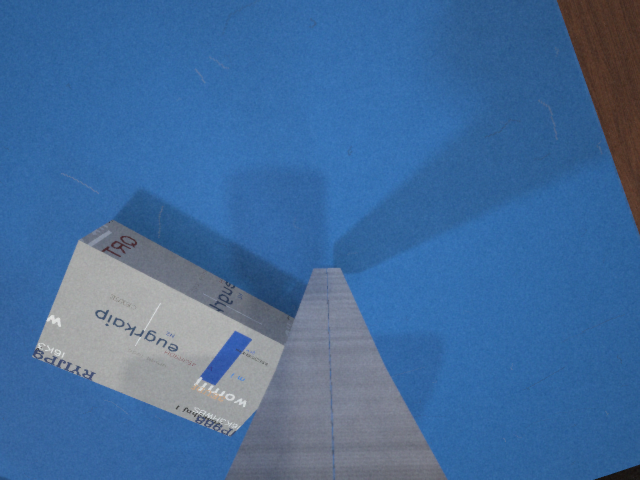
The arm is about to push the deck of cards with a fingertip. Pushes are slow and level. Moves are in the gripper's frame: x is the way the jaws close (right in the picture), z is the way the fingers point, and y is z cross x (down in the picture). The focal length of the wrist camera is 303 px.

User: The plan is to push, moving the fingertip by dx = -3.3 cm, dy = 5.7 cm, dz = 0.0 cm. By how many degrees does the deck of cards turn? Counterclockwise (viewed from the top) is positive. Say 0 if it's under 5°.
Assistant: -37

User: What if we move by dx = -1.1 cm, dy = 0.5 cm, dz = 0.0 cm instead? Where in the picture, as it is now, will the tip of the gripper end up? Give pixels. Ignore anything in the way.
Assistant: (300, 293)

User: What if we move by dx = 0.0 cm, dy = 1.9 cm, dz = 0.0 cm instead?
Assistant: (328, 319)
